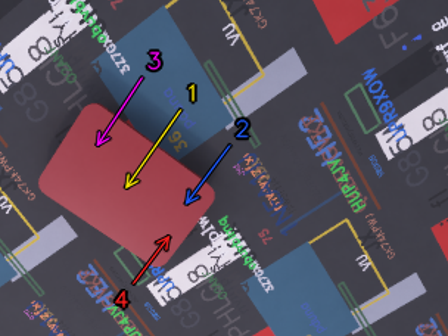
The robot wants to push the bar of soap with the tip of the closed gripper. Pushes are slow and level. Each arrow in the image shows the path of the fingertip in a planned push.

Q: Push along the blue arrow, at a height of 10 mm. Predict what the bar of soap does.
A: It slides, and turns clockwise by about 20° (seen from above).
